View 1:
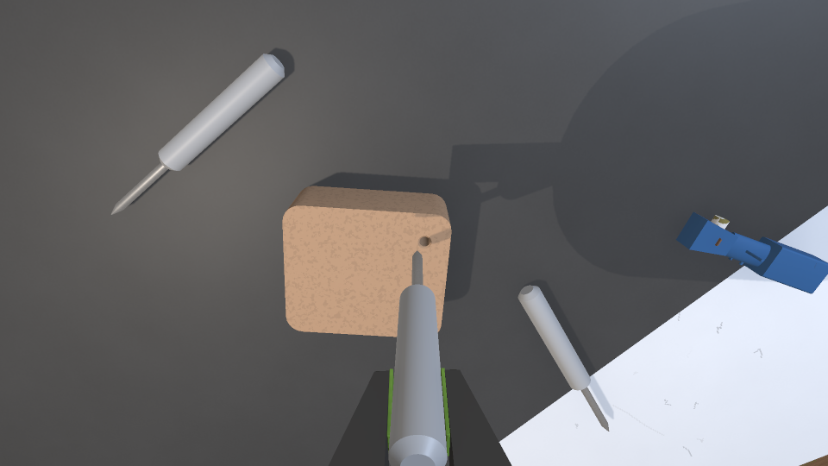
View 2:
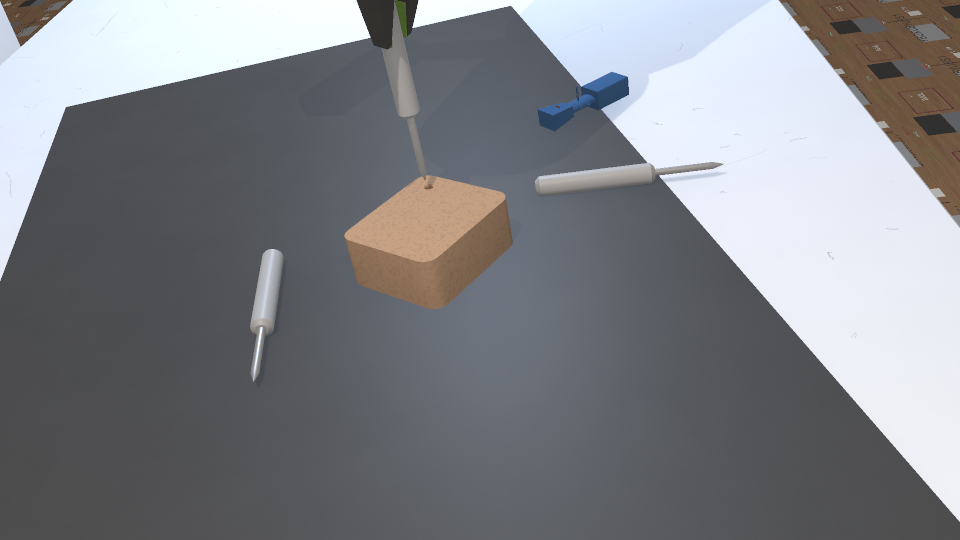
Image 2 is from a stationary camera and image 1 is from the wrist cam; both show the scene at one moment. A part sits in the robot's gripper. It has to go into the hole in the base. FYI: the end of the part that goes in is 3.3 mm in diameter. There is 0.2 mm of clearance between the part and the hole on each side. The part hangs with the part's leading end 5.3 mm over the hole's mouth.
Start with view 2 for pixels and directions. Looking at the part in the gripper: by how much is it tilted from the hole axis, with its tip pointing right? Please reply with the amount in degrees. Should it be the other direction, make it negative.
1
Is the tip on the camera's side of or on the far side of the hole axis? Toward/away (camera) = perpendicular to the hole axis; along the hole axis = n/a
camera's side
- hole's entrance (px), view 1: (424, 242)
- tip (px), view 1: (417, 251)
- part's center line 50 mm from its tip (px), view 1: (417, 332)
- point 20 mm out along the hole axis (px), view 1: (426, 267)
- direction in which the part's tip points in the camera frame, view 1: [0.01, -0.36, 0.93]
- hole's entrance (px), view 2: (428, 186)
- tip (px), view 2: (425, 180)
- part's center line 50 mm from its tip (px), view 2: (400, 78)
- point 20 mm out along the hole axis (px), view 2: (420, 148)
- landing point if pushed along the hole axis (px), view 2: (427, 190)
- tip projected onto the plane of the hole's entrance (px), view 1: (417, 245)
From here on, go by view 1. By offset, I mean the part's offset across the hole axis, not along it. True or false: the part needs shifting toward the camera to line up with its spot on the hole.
True
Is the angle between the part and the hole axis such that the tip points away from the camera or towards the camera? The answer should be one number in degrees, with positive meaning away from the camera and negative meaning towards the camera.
1
